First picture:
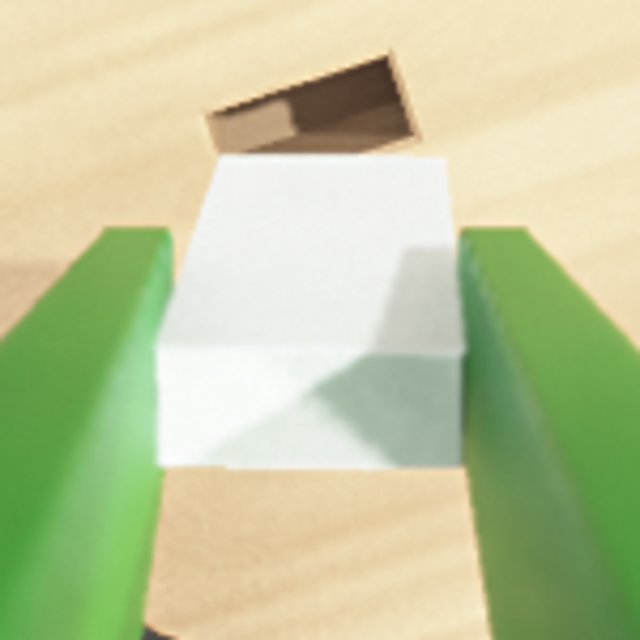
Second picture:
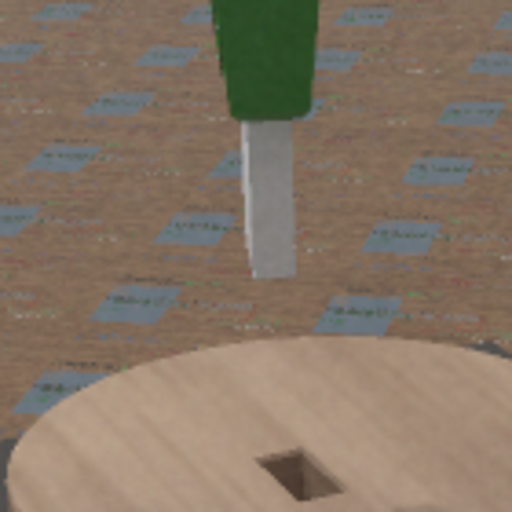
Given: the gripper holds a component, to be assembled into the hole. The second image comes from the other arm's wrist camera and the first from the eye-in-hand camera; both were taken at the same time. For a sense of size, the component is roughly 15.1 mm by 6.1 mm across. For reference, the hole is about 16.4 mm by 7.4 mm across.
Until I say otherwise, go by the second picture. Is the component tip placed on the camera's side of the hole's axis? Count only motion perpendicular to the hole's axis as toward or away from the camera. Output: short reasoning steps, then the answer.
The second picture: tip at [270, 259], hole at [301, 474]
The first picture: tip at [332, 199], hole at [308, 127]
Let g be the gap along the axis, d the offset away from the second picture's camera, and s the offset to the right in the second picture
s ≈ -3.3 mm
In the second picture it looks 31.4 mm out along the axis: 0.9 g + 0.43 d = 31.4
In the first picture it looks 1.7 mm across the axis (right is positive): 1.0 d - 0.05 s = 1.7
Solving: g = 34.2 mm, d = 1.5 mm
=> No
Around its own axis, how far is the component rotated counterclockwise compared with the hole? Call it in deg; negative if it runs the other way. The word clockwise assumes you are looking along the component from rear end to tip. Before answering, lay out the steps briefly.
Across its tip, its midline runs from [249, 260] to [291, 257]
Matched to the hole, that would run from [251, 263] to [289, 255]
So it's rolled about 18° clockwise
=> -18
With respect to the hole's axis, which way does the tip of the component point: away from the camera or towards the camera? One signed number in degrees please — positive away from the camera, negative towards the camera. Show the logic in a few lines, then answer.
Tip at [270, 259]
20 mm back along its center line: [265, 126]
If it were straight, that would be at [265, 124]
The difference has a component of 1.6 px towards the camera
At about 2.06 px/mm, that's 1.6 / 2.06 = 0.8 mm
Its rear end leans asin(0.8 / 20) = 2° that way, so its tip points away from the camera
=> 2
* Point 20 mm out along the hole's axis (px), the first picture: [307, 190]
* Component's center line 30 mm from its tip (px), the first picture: [315, 352]
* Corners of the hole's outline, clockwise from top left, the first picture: [203, 116], [387, 56], [414, 138], [231, 197]
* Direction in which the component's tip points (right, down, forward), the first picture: [0.04, -0.15, 0.99]
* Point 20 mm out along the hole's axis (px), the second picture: [296, 352]
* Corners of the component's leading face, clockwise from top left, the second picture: [246, 241], [287, 238], [296, 277], [253, 280]
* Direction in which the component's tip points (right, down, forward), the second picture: [0.04, 0.85, 0.52]
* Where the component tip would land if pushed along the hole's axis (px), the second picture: [279, 471]
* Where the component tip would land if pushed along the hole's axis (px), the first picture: [329, 90]
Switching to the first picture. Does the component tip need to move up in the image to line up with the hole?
No
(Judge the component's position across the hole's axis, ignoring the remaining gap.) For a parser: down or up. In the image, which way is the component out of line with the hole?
up
